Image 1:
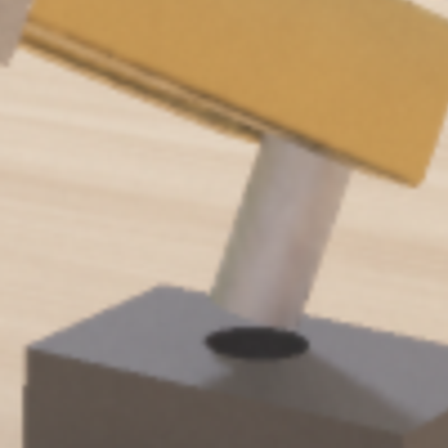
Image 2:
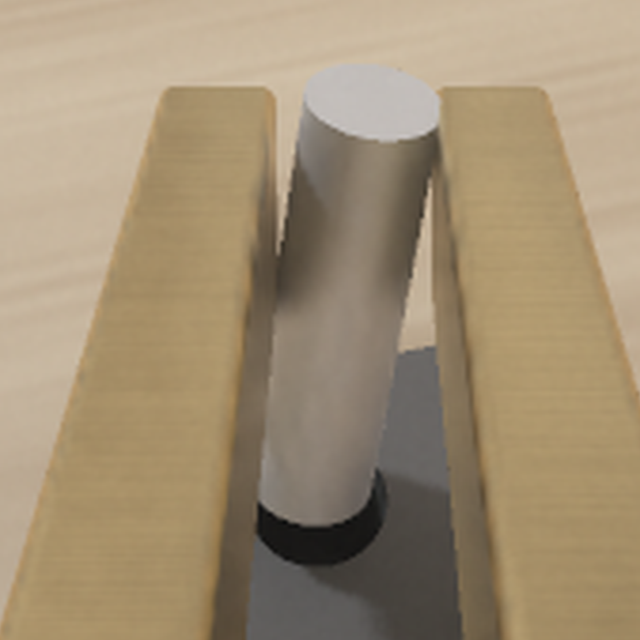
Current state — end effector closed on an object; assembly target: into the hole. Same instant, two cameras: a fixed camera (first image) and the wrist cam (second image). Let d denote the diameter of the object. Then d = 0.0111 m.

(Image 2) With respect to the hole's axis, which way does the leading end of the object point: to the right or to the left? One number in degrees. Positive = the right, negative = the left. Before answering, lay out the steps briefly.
Leading end at (309, 475)
30 mm back along its center line: (358, 188)
If it were straight, that would be at (303, 261)
The difference has a component of 58.8 px to the right
At about 12.79 px/mm, that's 58.8 / 12.79 = 4.6 mm
Its upper end leans asin(4.6 / 30) = 9° that way, so its leading end points to the left
Answer: -9
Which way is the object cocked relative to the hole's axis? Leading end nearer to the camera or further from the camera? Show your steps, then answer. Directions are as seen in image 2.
If it were straight, the object would be seen about 30° from end-on
It's seen about 46° from end-on
Its upper end leans 46 - 30 = 16° further from the camera, so its leading end points nearer to the camera
Answer: Nearer
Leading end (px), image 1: (253, 310)
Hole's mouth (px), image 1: (256, 343)
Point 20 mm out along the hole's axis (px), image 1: (262, 177)
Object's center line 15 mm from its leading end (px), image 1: (295, 189)
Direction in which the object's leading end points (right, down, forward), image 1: [-0.30, 0.93, 0.22]
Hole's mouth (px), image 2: (317, 499)
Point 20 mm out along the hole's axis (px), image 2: (314, 367)
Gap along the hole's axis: 3.8 mm
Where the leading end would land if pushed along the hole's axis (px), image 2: (310, 499)
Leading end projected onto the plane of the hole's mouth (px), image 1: (252, 341)
